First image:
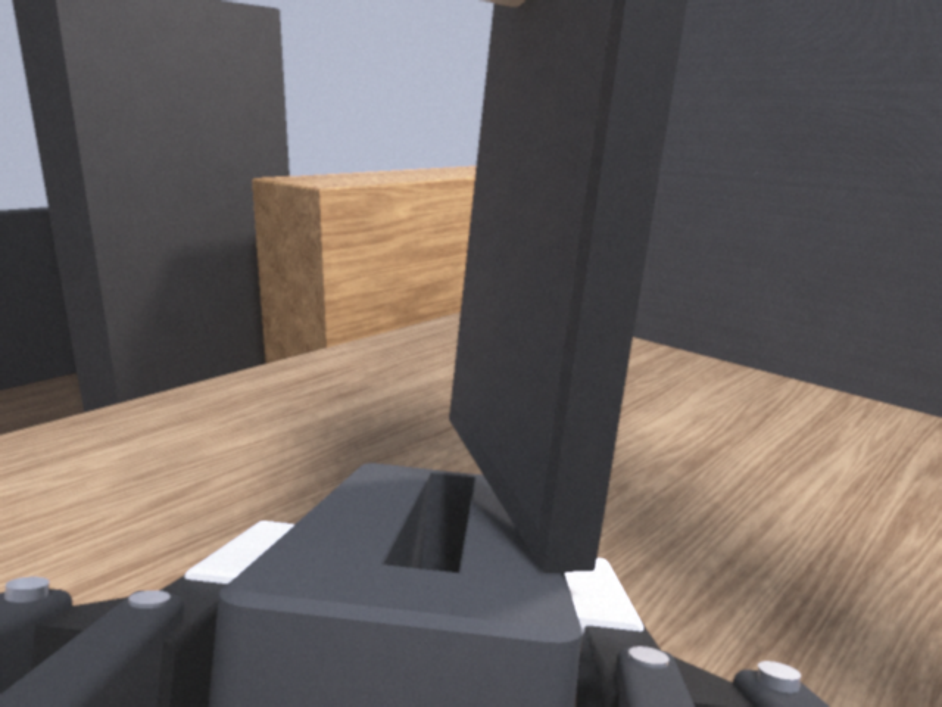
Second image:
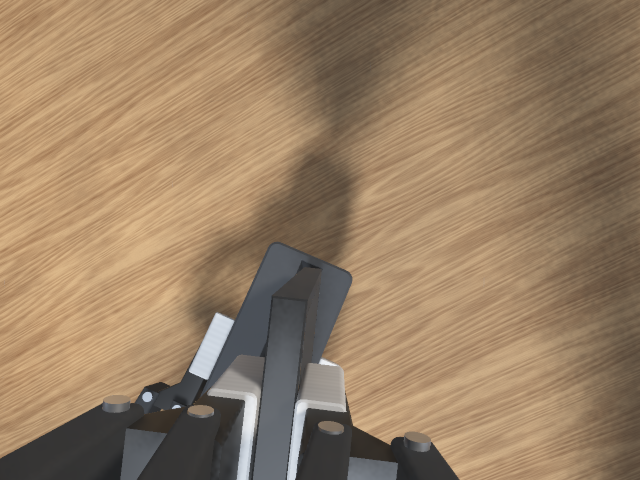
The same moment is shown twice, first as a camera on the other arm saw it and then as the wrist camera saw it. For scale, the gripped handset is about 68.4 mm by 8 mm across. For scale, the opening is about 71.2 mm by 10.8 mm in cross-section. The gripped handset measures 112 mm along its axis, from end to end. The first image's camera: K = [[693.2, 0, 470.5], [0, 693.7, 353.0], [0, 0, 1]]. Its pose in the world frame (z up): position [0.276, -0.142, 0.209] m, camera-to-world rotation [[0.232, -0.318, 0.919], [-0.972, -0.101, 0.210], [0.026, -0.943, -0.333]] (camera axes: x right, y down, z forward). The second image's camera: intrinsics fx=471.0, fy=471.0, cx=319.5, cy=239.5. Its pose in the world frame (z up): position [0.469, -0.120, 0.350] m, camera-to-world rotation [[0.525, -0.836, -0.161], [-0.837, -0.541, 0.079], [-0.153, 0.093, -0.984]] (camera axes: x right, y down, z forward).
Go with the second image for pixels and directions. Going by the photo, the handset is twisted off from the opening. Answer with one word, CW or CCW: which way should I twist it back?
CW

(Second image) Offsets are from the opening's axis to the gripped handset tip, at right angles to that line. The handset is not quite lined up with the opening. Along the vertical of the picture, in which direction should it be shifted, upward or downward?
Upward

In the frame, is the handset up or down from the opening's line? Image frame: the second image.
It's down from the line in the frame.

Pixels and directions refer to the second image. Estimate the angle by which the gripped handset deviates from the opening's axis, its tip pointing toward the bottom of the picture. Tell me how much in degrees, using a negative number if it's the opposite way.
-11

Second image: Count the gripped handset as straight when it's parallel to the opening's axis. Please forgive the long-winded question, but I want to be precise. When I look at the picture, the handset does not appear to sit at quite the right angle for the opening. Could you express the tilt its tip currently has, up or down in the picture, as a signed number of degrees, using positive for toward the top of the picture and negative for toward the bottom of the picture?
+11°

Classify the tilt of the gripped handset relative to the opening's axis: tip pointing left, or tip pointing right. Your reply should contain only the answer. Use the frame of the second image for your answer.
Right

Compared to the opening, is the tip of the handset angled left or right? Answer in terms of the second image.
Right.
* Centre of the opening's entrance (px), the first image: [441, 508]
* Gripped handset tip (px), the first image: [504, 479]
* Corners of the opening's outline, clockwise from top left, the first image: [431, 471], [475, 476], [459, 572], [382, 563]
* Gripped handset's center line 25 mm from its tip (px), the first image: [520, 352]
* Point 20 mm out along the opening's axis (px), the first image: [451, 404]
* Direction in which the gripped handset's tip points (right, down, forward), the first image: [-0.11, 0.97, 0.21]
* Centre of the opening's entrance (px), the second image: [282, 333]
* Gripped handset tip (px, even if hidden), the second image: [304, 342]
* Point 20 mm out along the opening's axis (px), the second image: [279, 333]
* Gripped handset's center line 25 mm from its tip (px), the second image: [300, 355]
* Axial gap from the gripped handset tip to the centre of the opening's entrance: 6.7 mm
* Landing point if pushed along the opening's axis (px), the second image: [305, 341]
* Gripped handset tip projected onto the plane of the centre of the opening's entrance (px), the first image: [500, 514]

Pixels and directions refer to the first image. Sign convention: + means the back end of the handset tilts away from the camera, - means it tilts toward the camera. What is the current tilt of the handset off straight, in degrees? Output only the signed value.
-11

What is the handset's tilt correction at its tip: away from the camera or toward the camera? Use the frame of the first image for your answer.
The tip needs 11° toward the camera.
